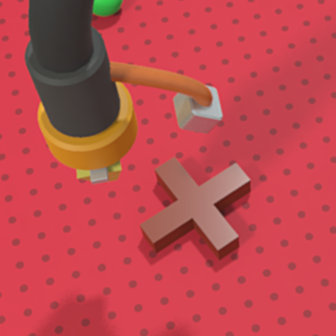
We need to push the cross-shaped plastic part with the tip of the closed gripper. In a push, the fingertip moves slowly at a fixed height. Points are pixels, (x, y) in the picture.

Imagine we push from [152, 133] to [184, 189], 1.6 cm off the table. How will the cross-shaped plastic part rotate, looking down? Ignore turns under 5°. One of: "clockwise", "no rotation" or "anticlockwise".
no rotation
